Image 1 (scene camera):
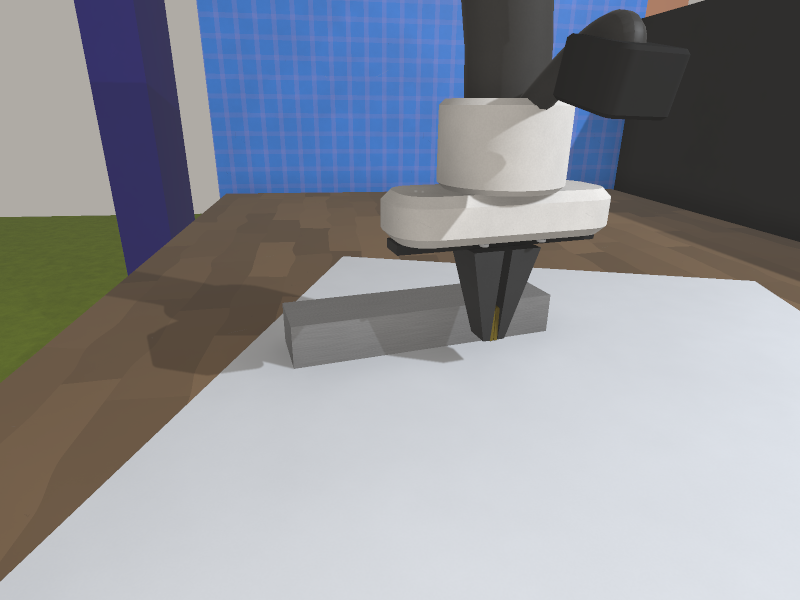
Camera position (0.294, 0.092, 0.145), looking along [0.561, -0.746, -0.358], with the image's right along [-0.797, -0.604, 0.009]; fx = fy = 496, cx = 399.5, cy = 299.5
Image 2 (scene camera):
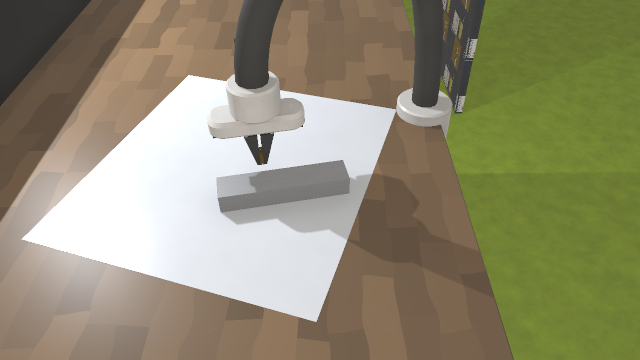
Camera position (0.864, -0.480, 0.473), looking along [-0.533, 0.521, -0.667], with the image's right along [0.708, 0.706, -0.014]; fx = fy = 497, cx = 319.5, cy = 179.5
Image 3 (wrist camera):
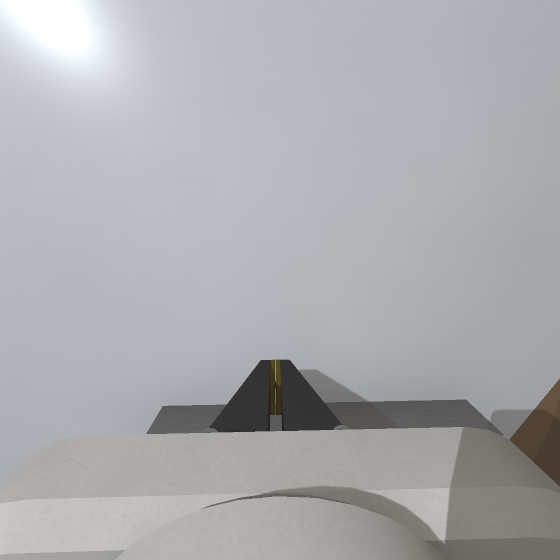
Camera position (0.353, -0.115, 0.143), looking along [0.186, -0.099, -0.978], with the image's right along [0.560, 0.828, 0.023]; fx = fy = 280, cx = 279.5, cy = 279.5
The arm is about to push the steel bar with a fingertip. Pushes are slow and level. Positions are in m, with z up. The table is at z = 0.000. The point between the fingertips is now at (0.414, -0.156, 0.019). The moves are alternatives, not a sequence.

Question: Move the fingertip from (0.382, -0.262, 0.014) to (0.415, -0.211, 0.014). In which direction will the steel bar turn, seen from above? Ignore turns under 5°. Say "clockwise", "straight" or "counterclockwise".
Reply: straight

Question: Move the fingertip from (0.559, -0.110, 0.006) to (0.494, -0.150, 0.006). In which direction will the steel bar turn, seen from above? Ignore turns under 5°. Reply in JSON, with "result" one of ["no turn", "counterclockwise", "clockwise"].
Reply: {"result": "counterclockwise"}

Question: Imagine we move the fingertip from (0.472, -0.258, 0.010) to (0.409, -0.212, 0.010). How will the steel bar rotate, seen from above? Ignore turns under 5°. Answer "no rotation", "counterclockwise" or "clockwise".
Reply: clockwise
